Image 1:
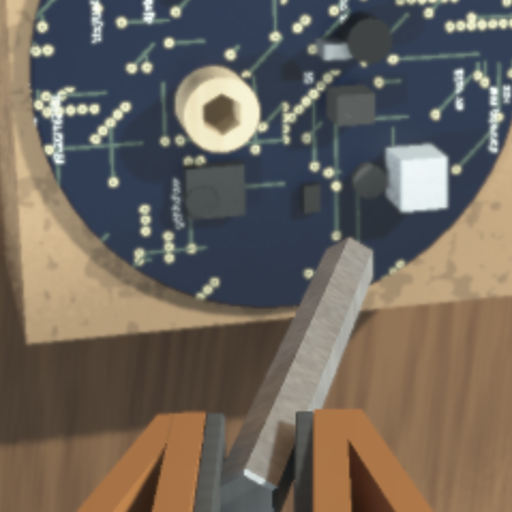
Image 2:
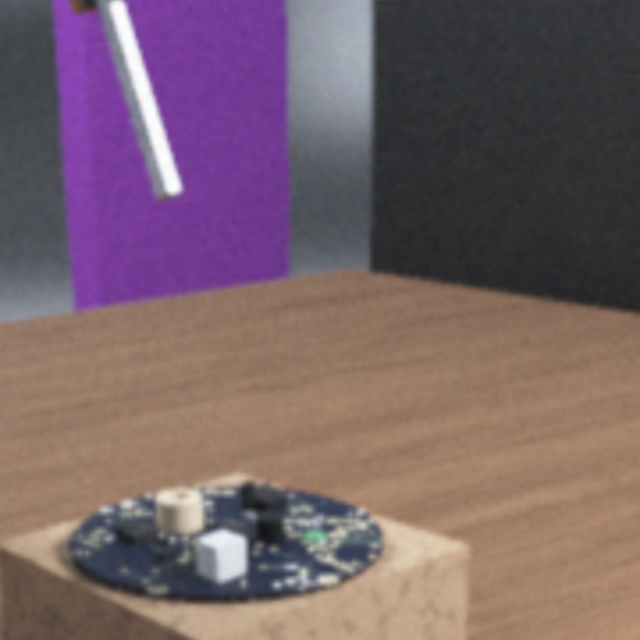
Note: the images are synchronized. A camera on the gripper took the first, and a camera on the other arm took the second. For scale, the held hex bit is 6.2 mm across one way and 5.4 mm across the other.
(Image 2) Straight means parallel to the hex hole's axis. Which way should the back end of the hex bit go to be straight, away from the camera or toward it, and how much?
Toward the camera, 18 degrees.
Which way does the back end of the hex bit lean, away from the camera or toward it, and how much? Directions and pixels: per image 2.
Away from the camera, 18 degrees.
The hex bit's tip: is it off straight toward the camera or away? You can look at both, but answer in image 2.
Toward, by 18°.
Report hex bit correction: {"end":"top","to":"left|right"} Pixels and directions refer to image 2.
{"end":"top","to":"right"}
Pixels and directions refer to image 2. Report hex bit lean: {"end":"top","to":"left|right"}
{"end":"top","to":"left"}
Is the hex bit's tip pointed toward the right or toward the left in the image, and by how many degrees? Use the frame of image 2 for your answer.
Toward the right, 15°
